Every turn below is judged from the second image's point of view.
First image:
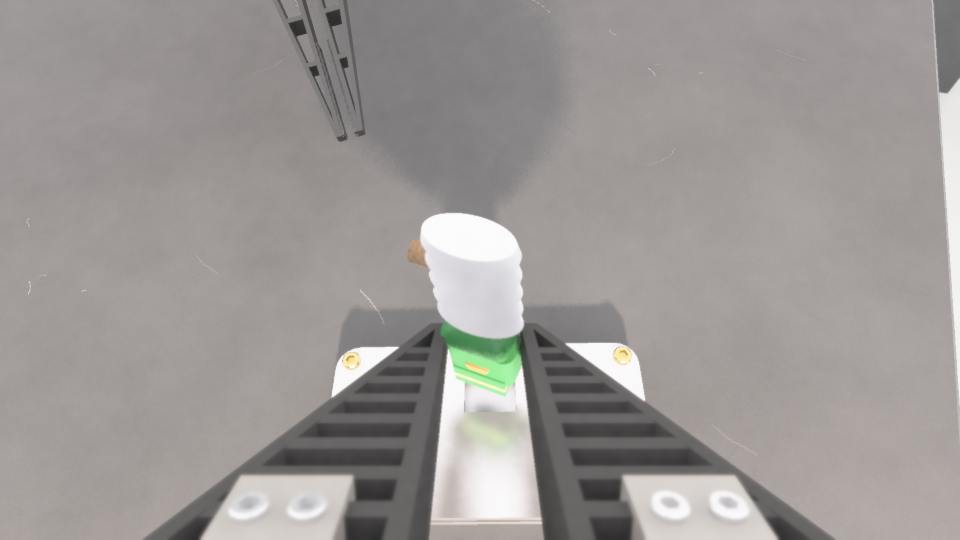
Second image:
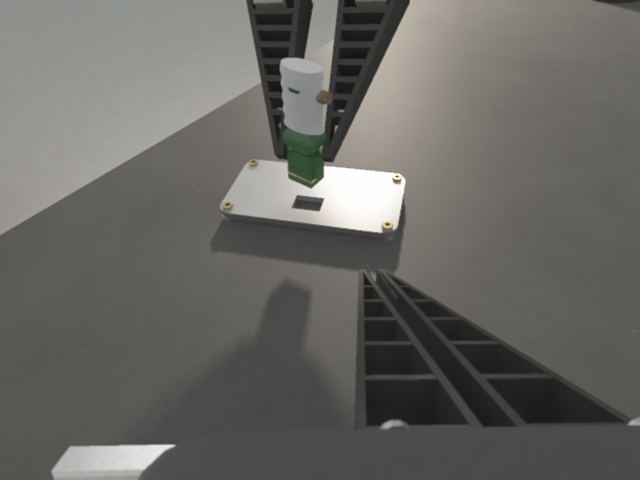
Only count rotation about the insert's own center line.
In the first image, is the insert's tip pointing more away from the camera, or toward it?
away
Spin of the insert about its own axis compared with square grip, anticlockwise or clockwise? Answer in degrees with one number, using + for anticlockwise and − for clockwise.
-23
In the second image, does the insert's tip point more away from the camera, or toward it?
away
